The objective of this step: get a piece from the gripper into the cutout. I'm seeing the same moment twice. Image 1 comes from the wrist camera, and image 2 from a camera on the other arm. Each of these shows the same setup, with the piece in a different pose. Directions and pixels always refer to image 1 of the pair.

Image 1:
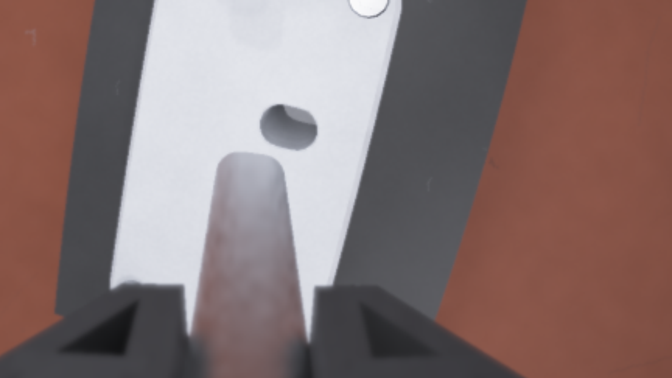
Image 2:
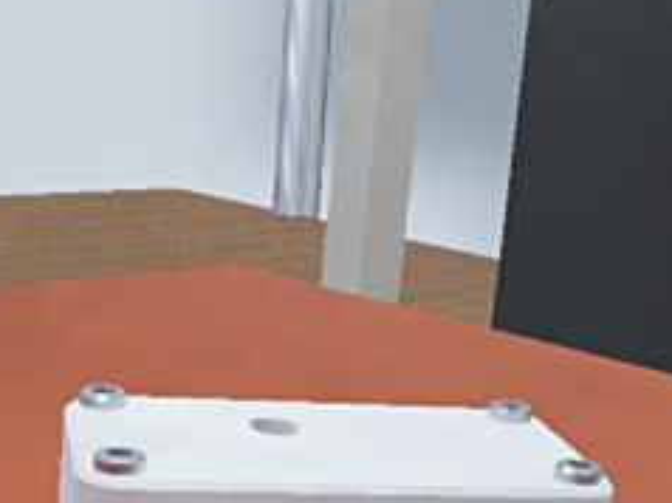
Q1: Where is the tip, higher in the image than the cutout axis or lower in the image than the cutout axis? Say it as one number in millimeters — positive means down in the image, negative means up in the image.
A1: 0.3
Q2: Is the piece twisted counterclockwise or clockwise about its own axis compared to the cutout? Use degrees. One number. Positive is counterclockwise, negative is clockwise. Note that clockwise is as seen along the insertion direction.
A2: 3
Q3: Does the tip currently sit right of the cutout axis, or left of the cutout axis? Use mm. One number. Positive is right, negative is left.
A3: 0.2
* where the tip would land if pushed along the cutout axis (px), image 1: [289, 129]
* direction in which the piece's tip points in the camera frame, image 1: [0.01, -0.28, 0.96]

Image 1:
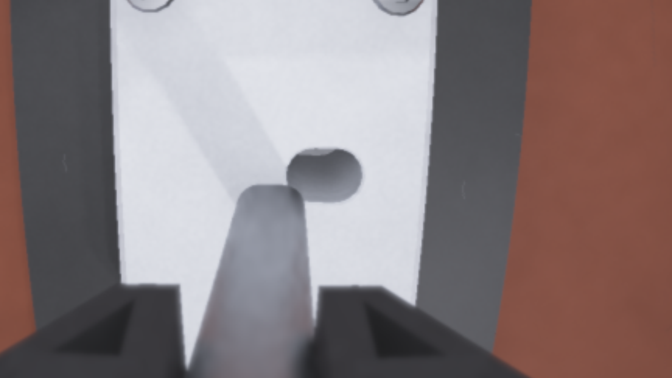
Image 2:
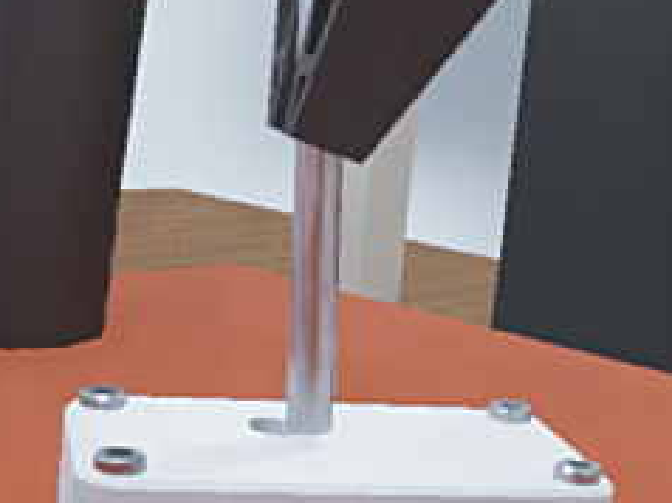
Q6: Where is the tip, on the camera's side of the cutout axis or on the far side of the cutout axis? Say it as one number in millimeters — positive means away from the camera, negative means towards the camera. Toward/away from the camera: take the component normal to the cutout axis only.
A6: 2.4
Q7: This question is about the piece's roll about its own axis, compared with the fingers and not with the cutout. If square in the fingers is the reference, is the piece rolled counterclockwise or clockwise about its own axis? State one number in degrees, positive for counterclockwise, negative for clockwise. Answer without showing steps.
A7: 0
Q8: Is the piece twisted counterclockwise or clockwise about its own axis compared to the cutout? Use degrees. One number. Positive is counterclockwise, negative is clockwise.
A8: 0
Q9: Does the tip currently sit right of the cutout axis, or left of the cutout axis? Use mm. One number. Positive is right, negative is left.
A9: -7.4
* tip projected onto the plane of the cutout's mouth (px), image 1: [270, 202]
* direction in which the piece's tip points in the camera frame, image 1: [0.06, -0.18, 0.98]

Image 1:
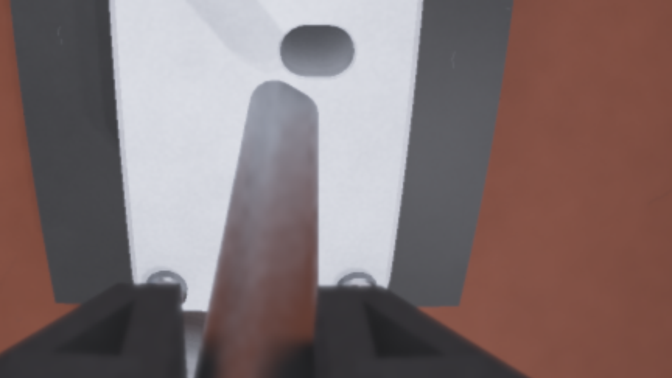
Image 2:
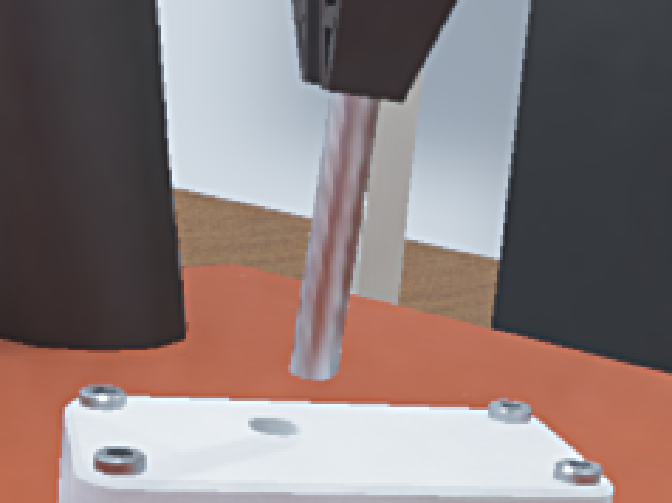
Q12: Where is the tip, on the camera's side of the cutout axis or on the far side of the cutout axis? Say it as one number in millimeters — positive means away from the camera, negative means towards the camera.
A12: 3.0
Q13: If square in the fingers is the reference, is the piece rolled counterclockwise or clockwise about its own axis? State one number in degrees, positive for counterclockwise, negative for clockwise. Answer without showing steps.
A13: -31
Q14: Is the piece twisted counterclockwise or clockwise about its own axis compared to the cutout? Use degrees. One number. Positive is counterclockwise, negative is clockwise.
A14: -31
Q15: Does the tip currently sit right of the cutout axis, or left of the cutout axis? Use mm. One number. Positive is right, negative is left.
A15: -5.4
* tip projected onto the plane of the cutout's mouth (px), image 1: [281, 79]
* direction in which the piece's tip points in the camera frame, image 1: [0.09, -0.49, 0.87]

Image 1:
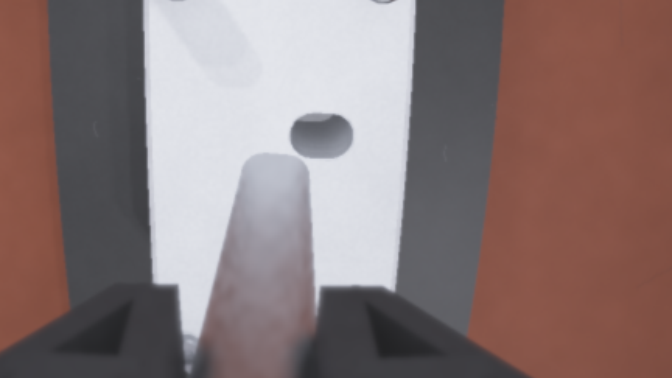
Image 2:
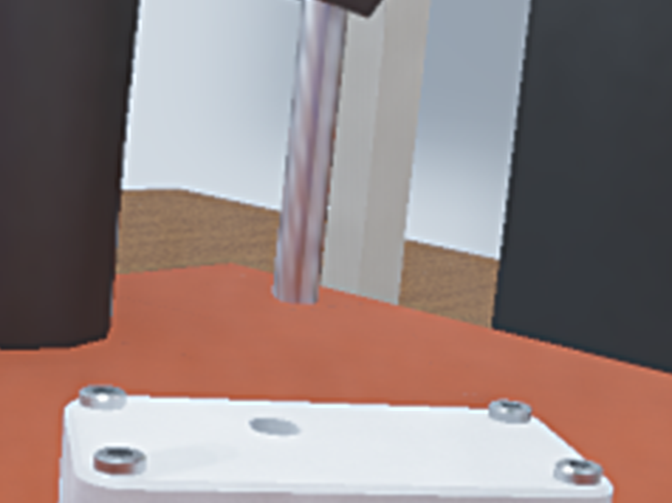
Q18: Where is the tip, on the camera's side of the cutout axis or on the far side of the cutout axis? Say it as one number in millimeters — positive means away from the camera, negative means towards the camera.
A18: -1.7
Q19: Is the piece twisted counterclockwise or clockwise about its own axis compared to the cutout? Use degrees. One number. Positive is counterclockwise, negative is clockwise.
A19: -3
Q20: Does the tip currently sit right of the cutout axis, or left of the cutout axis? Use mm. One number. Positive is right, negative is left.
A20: -7.3
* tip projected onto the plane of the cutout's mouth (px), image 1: [273, 134]
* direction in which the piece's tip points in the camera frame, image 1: [0.07, -0.28, 0.96]

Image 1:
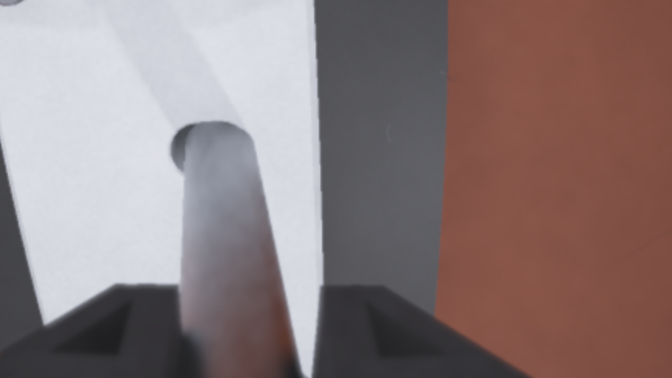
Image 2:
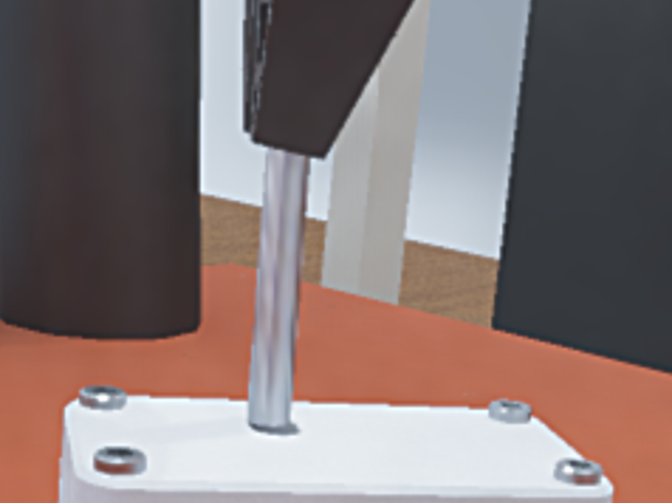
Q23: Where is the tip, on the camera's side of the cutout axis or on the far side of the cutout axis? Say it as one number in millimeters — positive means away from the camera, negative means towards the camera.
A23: -0.9
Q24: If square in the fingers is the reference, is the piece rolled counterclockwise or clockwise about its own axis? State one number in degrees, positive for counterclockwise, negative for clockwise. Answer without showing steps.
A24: -16
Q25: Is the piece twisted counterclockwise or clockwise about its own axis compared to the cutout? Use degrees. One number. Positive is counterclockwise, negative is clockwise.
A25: -20
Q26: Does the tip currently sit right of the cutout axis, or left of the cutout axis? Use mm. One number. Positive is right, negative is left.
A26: 1.3
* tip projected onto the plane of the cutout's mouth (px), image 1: [220, 145]
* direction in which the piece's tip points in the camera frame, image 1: [-0.06, -0.37, 0.93]

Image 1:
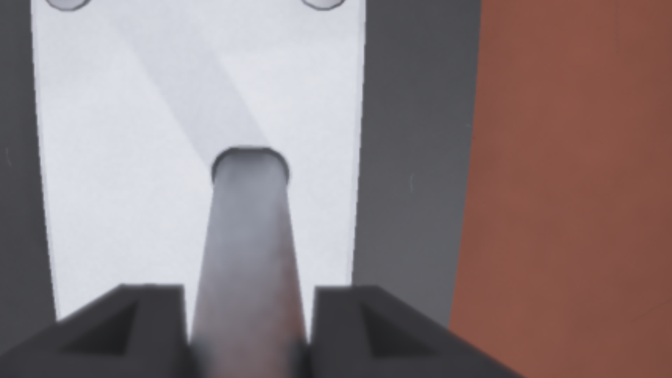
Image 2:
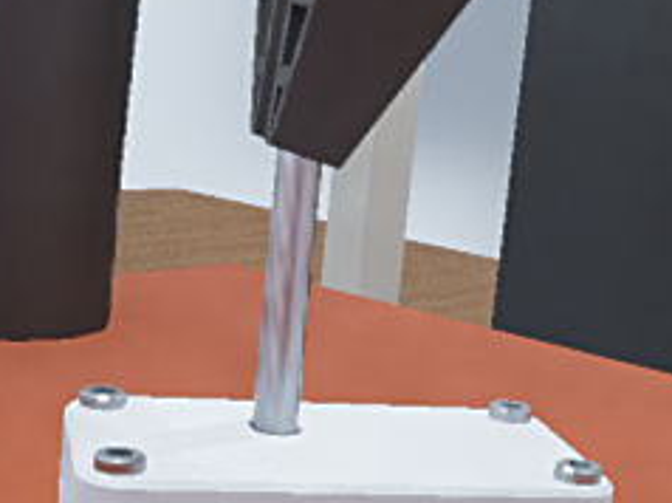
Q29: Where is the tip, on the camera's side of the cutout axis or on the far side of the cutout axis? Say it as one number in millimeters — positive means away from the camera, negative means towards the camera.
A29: 0.0
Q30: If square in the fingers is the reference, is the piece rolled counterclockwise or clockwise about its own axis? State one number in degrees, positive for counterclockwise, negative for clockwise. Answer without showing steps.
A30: 0
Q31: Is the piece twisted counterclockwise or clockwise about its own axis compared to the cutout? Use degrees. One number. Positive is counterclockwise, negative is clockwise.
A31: 0
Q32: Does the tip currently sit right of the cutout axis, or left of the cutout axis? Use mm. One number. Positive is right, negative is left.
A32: 0.0
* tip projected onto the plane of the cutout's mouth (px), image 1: [250, 175]
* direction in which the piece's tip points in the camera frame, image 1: [0.01, -0.28, 0.96]
